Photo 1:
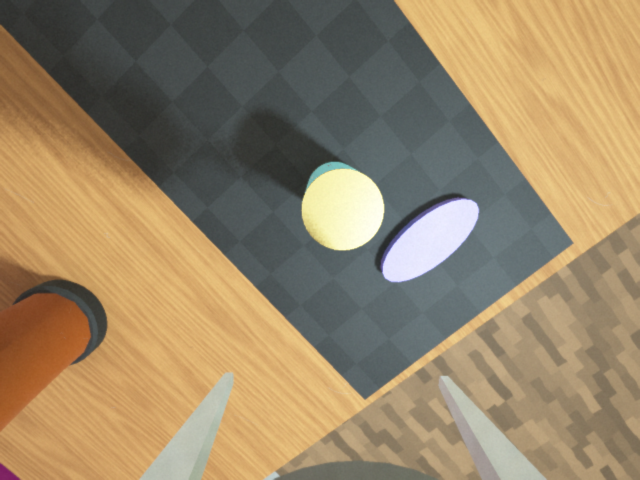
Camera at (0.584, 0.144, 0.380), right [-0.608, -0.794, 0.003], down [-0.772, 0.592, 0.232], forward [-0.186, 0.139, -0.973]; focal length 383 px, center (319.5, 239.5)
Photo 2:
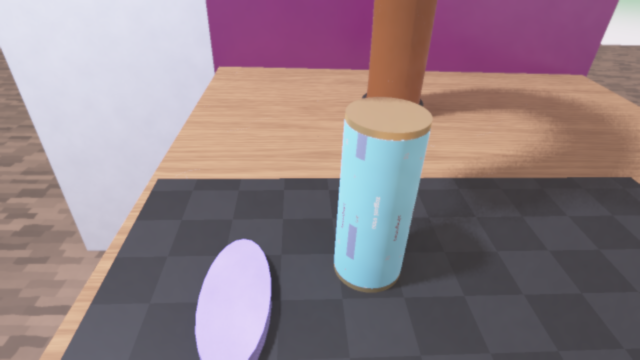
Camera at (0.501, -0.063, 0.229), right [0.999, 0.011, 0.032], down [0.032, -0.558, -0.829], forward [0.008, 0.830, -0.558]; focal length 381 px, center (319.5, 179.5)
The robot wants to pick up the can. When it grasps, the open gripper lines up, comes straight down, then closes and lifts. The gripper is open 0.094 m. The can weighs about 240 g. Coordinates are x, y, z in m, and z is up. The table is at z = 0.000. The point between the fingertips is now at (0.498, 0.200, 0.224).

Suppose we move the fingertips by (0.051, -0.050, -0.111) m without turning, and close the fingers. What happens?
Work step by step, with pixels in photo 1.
Open fingertips: (275, 194) and (410, 196)
Their height above the table: 0.113 m
Way in: clear.
The fingers overlap it by 0.021 m from their tips.
Width at the pads: 0.052 m
Once gripped, the pads press on it about 5° from head-on.
Weight: about 240 g
Center of mass: (337, 197), 0.008 m horizontally from the middle of where it's gripped
The pads can hold that.
Answer: It's held firmly, and lifts cleanly.

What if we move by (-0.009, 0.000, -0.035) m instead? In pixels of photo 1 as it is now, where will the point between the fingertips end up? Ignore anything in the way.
(343, 353)

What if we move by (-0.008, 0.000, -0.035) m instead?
(341, 351)

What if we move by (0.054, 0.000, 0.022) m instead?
(252, 312)

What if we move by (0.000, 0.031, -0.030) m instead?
(287, 378)

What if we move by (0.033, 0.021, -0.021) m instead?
(261, 330)

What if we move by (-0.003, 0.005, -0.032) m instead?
(330, 354)

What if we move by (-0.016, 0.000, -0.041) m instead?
(349, 356)

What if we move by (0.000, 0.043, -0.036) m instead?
(273, 382)
